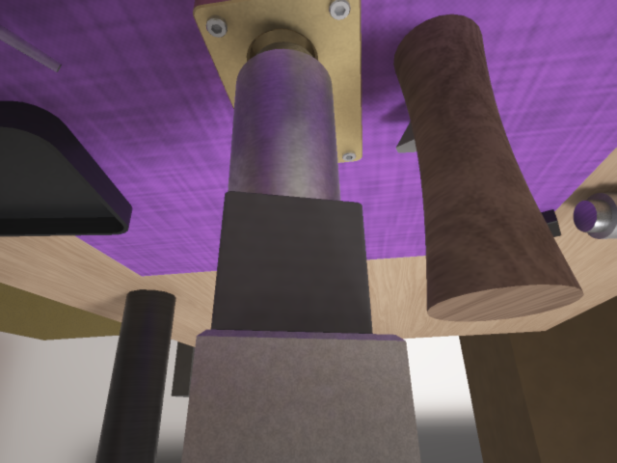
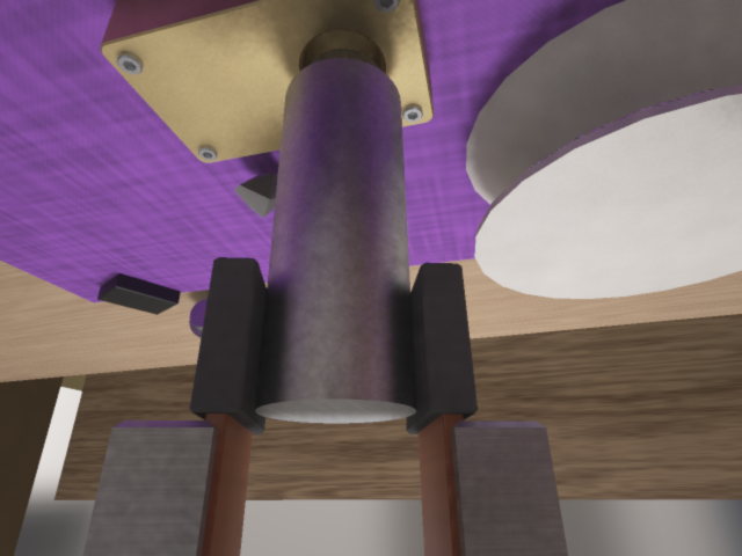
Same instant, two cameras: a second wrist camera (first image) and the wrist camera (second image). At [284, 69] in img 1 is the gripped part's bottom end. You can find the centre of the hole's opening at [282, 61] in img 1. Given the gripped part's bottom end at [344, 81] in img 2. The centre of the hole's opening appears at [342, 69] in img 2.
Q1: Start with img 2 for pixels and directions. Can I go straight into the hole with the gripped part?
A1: Yes. It's lined up and straight, so push it straight in.
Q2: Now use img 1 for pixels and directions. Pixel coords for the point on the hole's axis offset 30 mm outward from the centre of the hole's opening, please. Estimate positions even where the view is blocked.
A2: [282, 142]
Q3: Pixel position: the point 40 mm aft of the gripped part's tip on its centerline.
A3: [284, 186]
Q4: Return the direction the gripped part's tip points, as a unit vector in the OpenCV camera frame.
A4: [-0.03, -0.90, 0.43]
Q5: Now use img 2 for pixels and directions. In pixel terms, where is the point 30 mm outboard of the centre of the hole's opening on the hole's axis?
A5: [340, 168]
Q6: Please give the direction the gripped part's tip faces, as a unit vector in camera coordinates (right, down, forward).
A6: [-0.01, -0.91, 0.42]
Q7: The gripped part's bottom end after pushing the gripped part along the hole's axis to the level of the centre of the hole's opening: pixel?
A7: [344, 71]
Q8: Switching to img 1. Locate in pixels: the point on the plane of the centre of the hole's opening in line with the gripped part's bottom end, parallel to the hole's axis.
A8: [284, 60]
